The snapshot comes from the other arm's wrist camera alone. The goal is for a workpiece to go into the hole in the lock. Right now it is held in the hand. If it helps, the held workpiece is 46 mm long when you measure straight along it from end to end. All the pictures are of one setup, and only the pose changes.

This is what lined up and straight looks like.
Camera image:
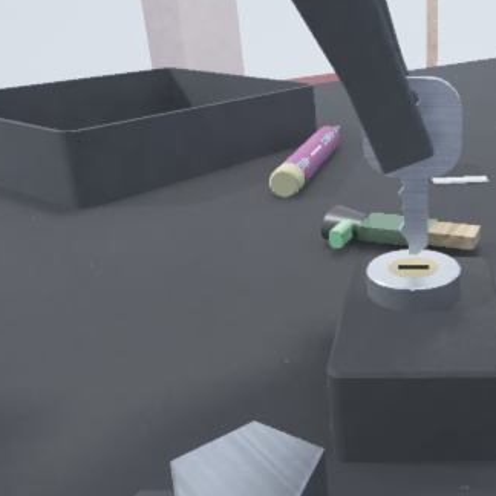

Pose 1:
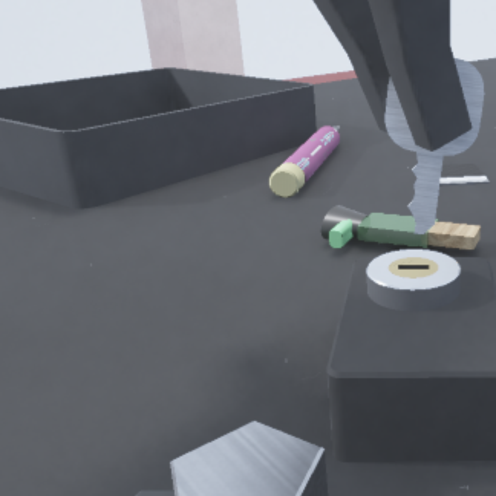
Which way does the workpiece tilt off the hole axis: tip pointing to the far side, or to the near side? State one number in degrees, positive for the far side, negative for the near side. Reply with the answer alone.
-12
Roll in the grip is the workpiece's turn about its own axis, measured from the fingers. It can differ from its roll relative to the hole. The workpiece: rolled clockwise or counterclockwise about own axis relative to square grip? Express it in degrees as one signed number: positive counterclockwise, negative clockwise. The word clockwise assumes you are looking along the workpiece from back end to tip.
-32
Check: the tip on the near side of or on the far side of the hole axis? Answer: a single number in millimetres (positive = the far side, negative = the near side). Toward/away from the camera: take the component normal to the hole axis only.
+2.3
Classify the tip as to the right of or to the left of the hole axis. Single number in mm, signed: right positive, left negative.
+1.5
